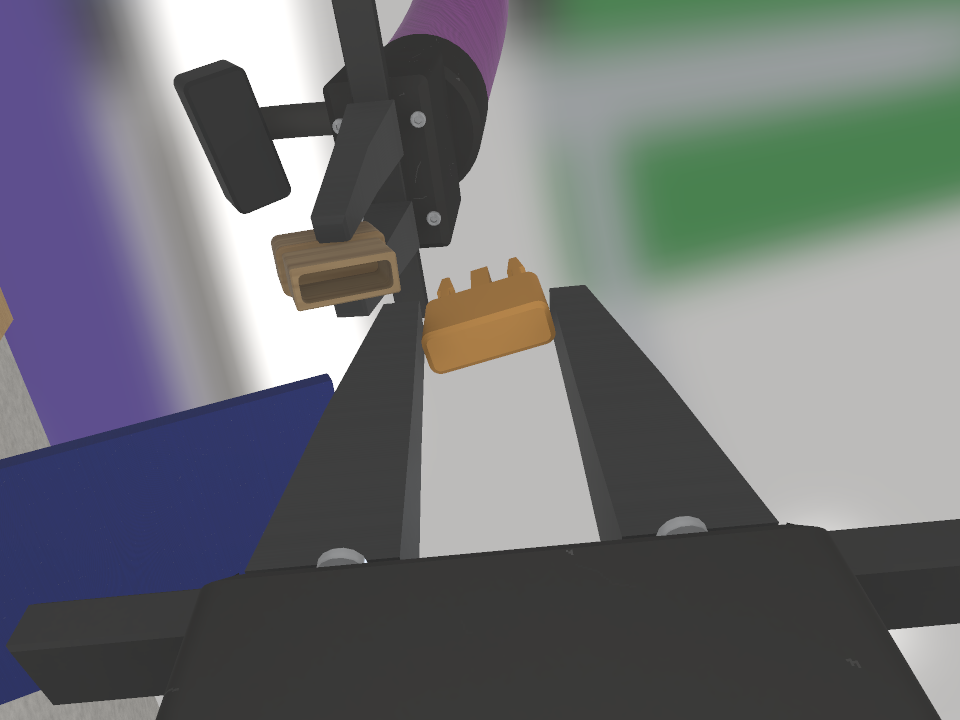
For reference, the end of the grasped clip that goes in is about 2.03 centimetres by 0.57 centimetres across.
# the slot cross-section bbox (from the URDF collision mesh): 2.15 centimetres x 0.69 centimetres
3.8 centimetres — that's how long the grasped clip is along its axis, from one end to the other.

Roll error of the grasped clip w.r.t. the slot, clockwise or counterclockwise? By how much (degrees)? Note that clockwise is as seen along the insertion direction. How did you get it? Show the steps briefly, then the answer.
Across its tip, its midline runs from (444, 290) to (519, 268)
Matched to the slot, that would run from (443, 283) to (521, 275)
So it's rolled about 12° counterclockwise
Answer: 12° counterclockwise
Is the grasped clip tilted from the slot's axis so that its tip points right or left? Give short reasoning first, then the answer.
Tip at (482, 279)
30 mm back along its center line: (487, 324)
If it were straight, that would be at (535, 316)
The difference has a component of 45.3 px left
At about 4.81 px/mm, that's 45.3 / 4.81 = 9.4 mm
Its back end leans asin(9.4 / 30) = 18° that way, so its tip points right
Answer: right
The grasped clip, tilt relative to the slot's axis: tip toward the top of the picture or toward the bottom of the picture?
up
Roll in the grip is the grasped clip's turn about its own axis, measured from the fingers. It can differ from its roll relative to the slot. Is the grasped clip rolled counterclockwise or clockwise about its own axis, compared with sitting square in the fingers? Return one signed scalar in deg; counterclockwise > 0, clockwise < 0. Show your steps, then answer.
Across its tip, its midline runs from (444, 290) to (519, 268)
Square in the fingers, that would run from (443, 283) to (521, 275)
So it's rolled about 12° counterclockwise
Answer: +12
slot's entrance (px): (347, 281)
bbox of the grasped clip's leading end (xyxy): [441, 256, 523, 301]
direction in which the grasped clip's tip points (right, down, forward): [-0.03, -0.40, 0.92]
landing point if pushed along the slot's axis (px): (469, 270)
